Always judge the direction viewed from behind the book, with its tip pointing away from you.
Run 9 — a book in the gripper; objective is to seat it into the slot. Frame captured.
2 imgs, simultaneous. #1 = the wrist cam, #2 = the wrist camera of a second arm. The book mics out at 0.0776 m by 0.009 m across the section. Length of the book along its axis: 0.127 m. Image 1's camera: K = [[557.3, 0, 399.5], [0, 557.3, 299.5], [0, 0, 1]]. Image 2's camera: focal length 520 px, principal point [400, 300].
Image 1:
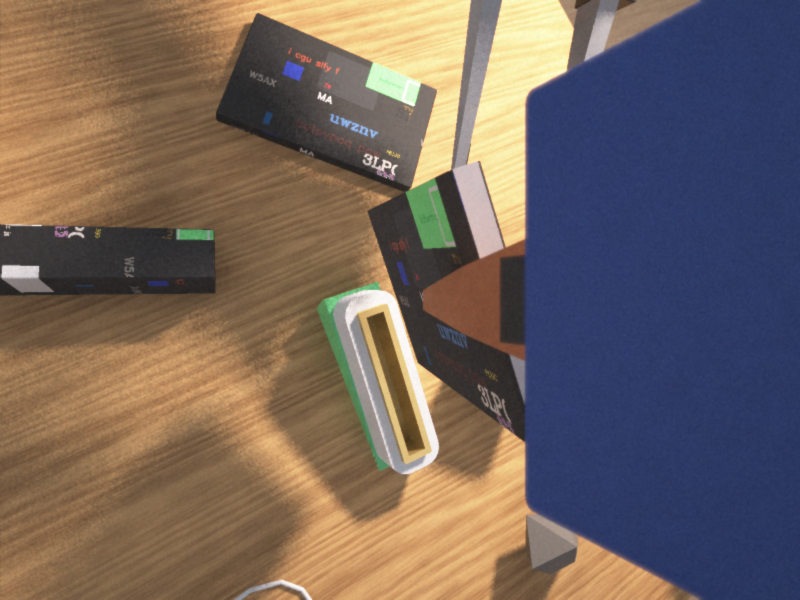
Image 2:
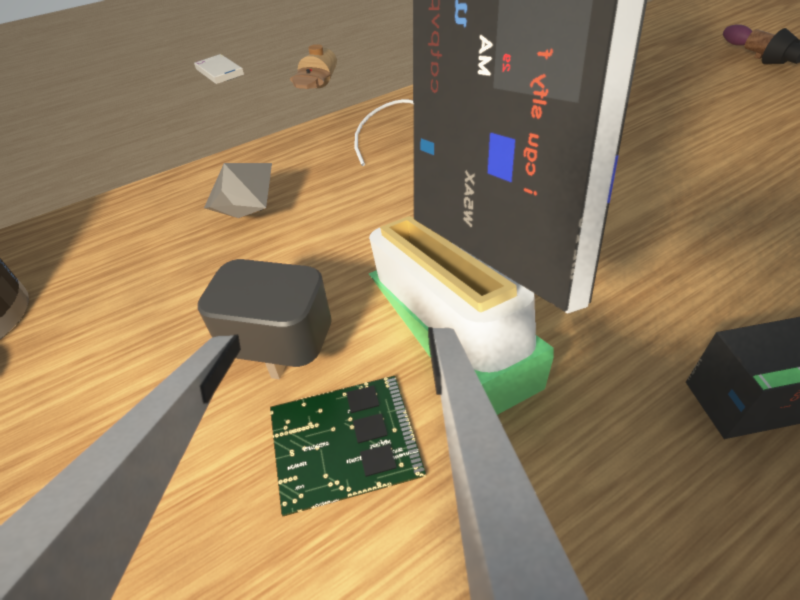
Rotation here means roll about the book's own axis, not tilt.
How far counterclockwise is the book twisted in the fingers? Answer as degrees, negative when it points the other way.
21
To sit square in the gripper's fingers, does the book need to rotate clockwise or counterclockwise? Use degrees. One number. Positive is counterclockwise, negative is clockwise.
-21
